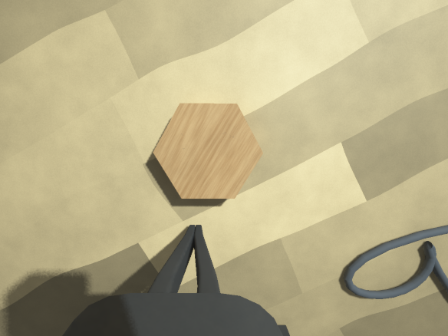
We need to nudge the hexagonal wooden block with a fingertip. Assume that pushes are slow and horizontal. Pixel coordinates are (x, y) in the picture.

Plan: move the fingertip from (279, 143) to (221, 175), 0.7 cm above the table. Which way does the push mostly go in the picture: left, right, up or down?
left

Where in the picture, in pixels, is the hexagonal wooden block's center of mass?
(208, 151)

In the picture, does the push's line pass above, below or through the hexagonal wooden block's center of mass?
Below it

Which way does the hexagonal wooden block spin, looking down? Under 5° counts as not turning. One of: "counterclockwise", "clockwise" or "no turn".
clockwise
